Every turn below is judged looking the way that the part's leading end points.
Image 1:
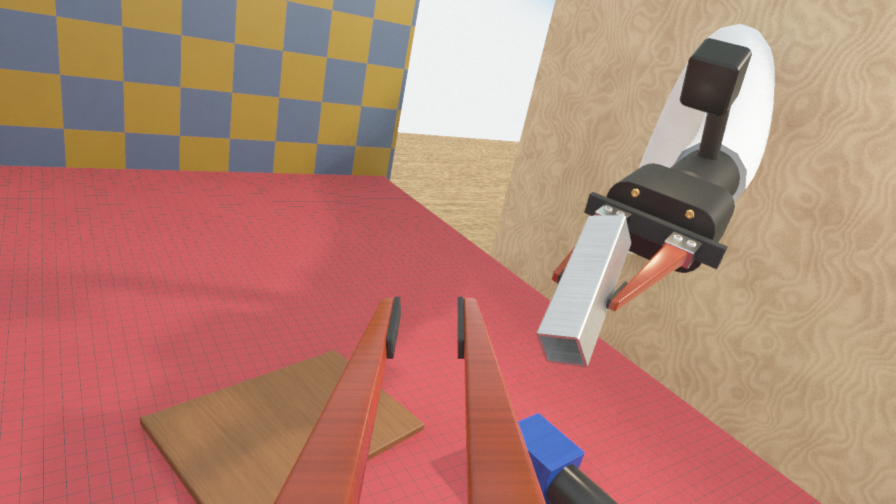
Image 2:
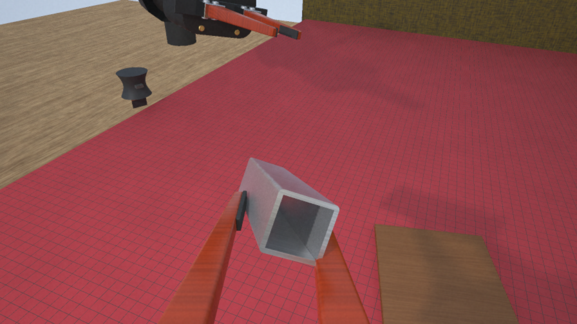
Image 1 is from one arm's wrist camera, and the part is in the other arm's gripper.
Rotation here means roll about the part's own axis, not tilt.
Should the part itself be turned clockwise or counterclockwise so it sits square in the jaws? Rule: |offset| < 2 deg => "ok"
Counterclockwise
